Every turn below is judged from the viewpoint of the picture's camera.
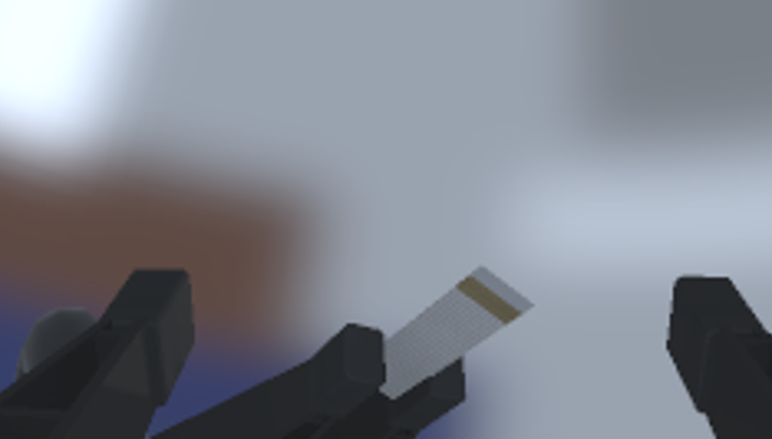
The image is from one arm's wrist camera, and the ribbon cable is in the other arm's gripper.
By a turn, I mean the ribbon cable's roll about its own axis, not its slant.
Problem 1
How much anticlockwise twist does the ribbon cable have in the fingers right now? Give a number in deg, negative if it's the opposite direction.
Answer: -26
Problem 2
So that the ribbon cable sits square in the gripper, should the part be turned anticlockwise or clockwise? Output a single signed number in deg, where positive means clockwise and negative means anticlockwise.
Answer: -26
